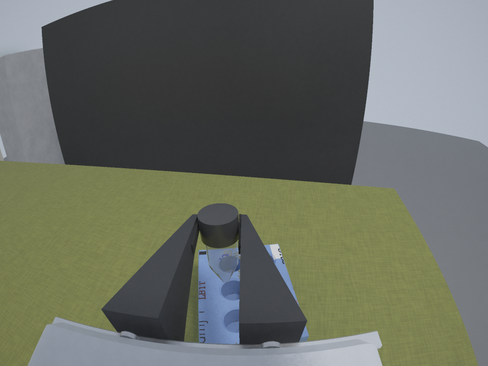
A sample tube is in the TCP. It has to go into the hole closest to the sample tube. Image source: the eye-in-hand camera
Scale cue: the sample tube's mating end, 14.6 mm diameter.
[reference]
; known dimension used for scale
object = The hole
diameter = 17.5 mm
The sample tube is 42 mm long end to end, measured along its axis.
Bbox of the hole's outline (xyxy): [223, 308, 251, 331]
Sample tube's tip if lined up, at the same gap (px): [235, 281]
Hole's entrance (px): [237, 319]
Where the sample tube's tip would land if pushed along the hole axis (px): [228, 318]
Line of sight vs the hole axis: 30°
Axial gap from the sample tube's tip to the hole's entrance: 40.1 mm
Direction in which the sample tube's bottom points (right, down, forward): [0.04, 0.90, 0.43]
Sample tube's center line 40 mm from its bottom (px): [218, 216]
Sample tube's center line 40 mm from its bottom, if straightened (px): [221, 219]
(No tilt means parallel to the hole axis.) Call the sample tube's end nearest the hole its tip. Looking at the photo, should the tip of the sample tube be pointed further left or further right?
It should be pointed further left.
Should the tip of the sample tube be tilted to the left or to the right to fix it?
The tip should be tilted to the left.
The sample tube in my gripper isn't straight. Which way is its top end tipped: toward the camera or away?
Away from the camera.
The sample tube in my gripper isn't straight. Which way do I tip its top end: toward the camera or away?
Toward the camera.
